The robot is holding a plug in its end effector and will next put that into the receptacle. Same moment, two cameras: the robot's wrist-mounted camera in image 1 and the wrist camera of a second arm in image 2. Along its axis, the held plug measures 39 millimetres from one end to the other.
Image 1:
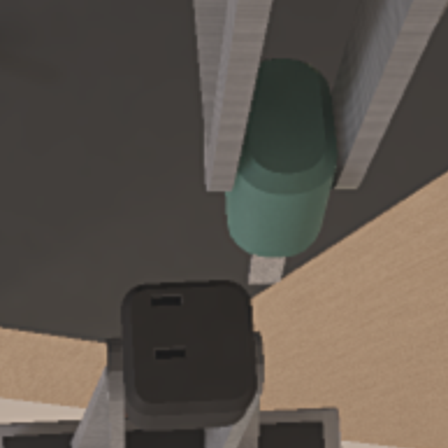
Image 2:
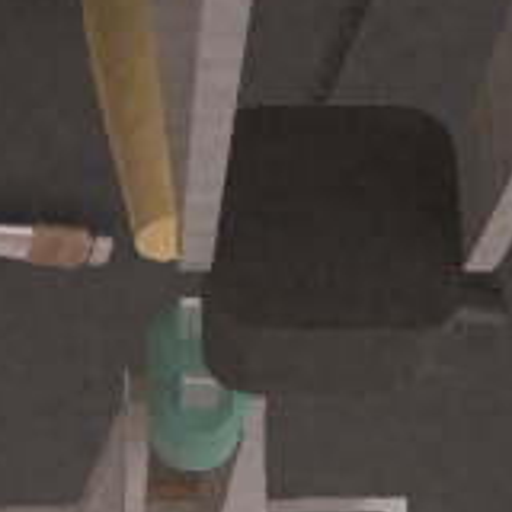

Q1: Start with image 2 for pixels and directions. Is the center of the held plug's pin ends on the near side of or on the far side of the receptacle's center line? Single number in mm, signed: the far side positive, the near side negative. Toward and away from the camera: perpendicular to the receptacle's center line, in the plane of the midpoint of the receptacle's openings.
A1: 1.0

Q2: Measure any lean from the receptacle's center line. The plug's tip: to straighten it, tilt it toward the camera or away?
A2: Away, by 12°.

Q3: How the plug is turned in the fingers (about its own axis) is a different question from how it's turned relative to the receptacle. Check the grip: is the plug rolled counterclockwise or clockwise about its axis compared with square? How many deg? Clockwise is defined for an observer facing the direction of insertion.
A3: 0 degrees

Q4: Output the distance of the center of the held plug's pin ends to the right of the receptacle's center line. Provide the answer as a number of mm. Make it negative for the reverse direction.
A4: -18.8

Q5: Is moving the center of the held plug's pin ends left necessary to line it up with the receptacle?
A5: No

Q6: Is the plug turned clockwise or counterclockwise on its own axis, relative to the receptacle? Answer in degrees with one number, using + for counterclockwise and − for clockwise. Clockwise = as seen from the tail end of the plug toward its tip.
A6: -2

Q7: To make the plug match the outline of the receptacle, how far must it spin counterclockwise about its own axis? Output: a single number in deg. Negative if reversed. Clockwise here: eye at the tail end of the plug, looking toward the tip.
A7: 2
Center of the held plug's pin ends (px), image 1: (261, 254)
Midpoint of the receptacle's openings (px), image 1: (168, 326)
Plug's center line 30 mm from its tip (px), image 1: (278, 152)
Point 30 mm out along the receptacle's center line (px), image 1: (175, 278)
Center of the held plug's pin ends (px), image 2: (200, 338)
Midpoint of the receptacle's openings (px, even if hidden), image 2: (343, 269)
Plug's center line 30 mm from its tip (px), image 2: (194, 389)
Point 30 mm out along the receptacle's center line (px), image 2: (311, 373)
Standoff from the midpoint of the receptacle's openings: 27.8 mm
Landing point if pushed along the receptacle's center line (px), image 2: (213, 237)
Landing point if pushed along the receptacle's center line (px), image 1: (244, 301)
